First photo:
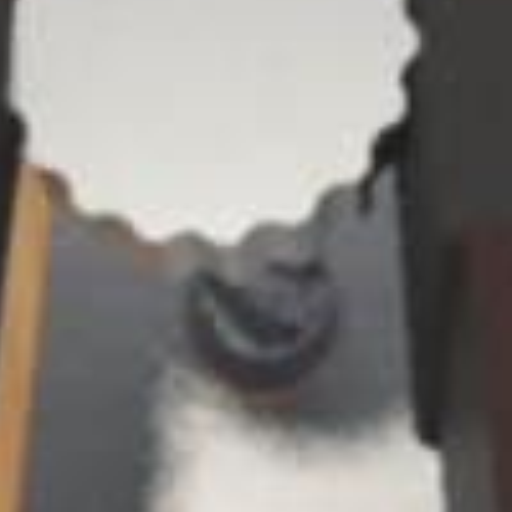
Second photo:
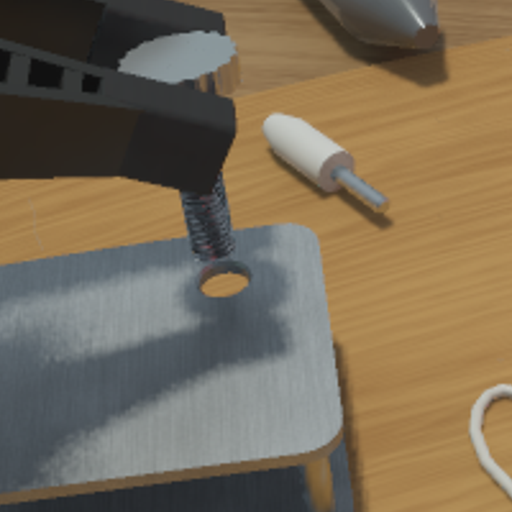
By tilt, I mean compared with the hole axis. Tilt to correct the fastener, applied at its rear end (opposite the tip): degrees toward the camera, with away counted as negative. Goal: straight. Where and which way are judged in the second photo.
4°
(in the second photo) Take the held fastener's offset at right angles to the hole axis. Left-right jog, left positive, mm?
-0.7 mm
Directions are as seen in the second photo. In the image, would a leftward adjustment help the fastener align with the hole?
No
